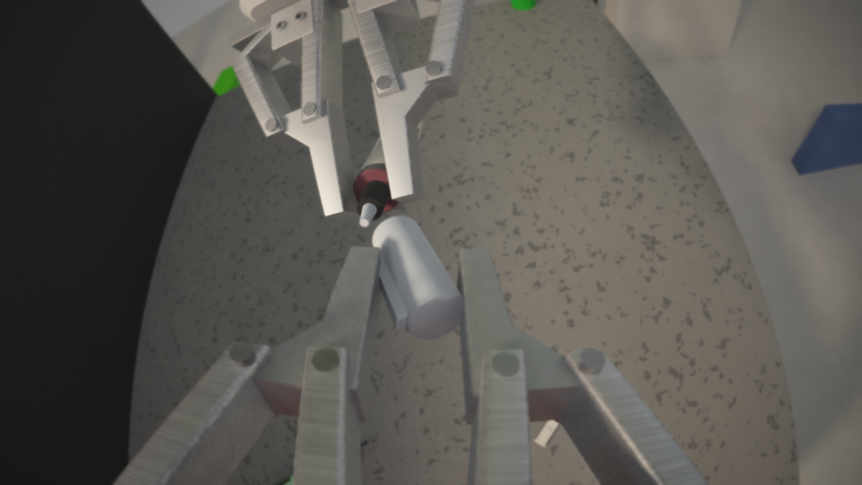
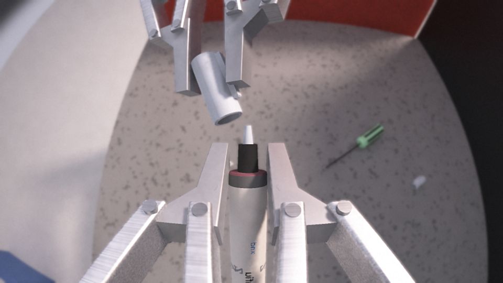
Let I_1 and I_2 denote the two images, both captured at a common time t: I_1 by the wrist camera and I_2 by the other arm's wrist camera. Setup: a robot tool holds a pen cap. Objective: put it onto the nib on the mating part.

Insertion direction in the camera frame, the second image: [0.00, 1.00, 0.04]
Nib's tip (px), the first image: (364, 222)
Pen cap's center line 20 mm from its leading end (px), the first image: (421, 285)
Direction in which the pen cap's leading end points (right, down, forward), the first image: [-0.36, -0.57, 0.74]
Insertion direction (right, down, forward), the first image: [0.07, -0.57, 0.82]
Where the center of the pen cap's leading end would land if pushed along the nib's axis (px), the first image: (397, 230)
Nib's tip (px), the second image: (247, 125)
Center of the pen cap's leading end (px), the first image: (395, 236)
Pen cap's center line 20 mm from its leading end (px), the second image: (212, 79)
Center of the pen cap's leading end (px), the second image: (228, 119)
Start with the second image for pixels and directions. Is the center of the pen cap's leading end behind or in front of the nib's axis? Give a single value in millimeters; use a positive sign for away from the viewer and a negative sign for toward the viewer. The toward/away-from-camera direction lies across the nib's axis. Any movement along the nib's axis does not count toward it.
+5
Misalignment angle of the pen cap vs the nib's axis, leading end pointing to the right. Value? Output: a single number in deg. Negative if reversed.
+22
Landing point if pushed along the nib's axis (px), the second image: (228, 126)
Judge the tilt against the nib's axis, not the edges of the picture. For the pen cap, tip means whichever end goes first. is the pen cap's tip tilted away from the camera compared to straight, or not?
no
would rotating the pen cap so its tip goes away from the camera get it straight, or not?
yes
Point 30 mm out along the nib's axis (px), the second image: (248, 53)
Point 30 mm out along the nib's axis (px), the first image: (334, 298)
